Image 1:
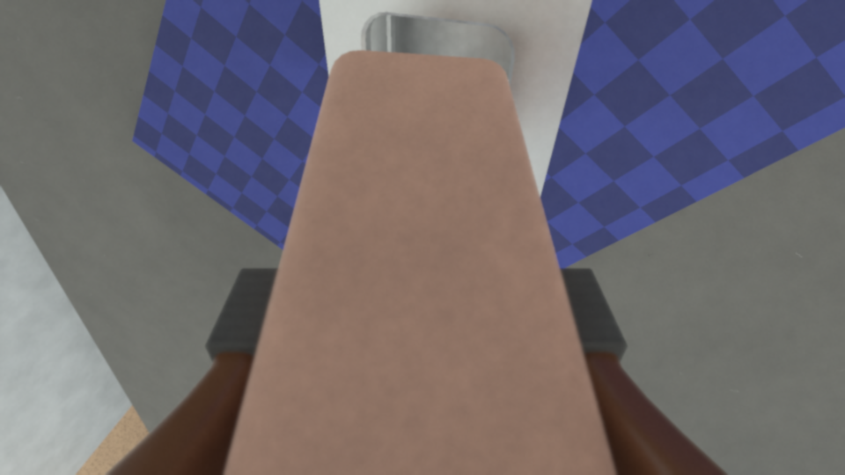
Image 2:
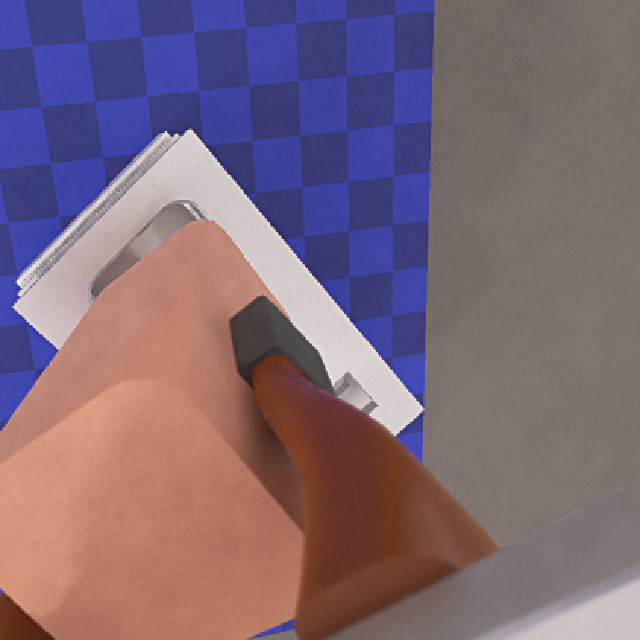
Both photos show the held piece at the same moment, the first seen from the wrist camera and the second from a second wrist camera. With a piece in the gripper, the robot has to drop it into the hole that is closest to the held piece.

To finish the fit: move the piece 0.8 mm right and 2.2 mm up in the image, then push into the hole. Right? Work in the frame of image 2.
Not yet. Tilt the piece's rear end 16° right and 8° up in the image, pivoting on its tip. Twist it 4° counterclockwise, as seen from its rear end. Then make that move, and guide it straight in.
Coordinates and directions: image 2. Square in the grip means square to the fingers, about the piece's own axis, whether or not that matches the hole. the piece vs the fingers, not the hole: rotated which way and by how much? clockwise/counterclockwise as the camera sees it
clockwise, 4°
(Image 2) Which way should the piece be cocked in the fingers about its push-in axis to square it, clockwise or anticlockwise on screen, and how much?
anticlockwise, 4°
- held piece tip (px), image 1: (415, 133)
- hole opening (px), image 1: (432, 96)
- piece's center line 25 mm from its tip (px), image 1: (415, 200)
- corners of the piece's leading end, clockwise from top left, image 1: (327, 47), (514, 60), (481, 196), (339, 188)
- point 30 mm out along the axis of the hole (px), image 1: (399, 148)
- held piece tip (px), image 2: (193, 319)
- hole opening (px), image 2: (180, 295)
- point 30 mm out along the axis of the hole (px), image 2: (201, 316)
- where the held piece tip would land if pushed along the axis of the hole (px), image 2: (177, 302)
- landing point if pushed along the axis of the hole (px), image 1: (439, 94)
